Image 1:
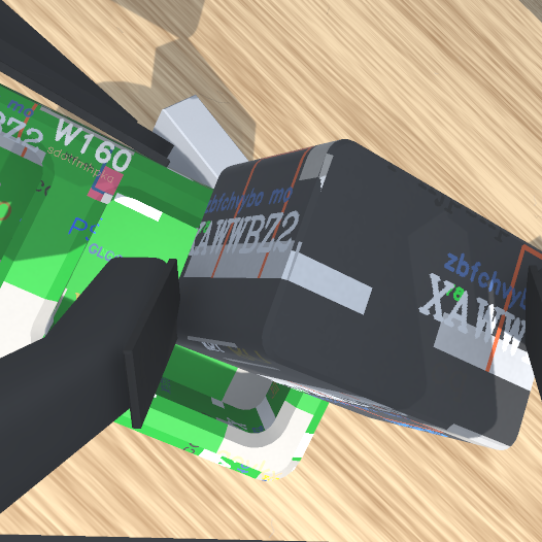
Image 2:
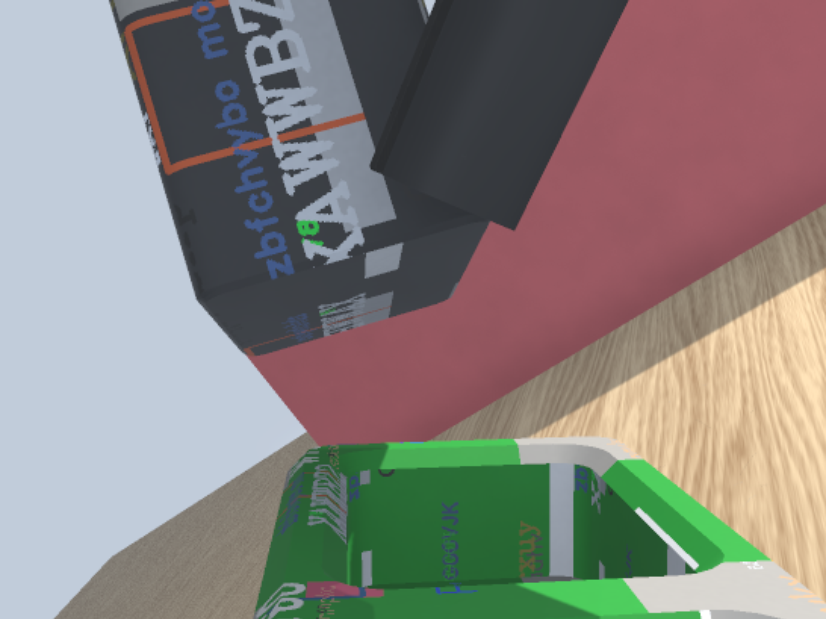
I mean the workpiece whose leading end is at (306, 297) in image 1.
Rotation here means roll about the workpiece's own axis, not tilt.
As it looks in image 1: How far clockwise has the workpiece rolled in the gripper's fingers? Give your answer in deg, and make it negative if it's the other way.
21
